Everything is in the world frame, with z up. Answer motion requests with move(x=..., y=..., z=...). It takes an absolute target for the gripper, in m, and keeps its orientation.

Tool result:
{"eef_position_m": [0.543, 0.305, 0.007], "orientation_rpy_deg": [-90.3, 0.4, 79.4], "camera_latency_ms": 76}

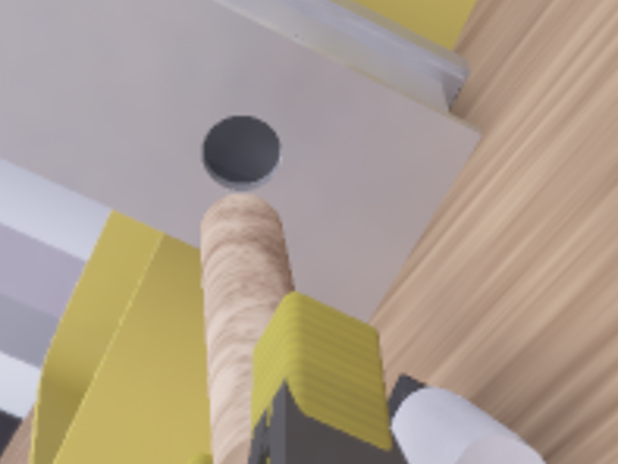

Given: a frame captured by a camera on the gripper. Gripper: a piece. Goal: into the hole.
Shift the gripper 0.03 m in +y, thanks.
move(x=0.543, y=0.335, z=0.007)
